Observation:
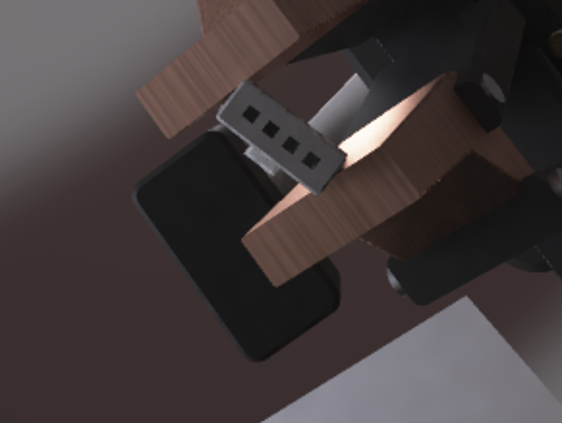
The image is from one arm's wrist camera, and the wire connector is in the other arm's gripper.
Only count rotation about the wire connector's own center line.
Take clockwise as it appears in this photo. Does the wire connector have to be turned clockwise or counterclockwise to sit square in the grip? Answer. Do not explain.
clockwise
